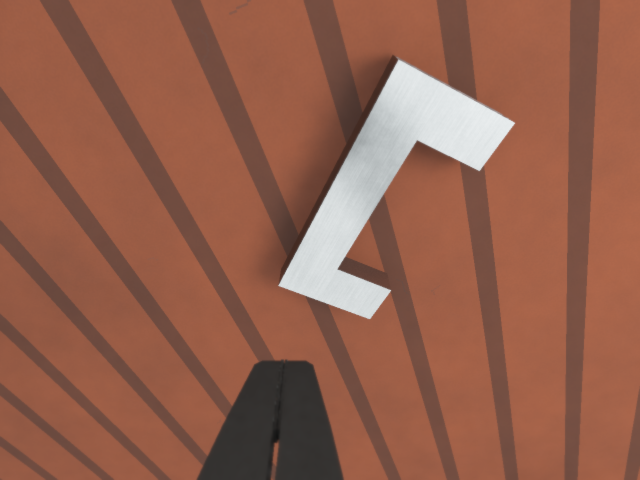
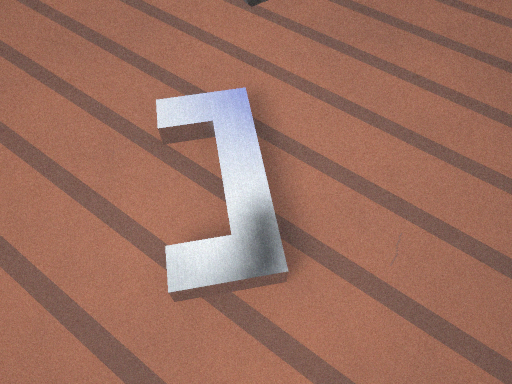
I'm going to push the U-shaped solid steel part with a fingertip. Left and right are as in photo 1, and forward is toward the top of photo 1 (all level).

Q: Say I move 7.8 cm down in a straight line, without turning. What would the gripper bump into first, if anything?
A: The U-shaped solid steel part
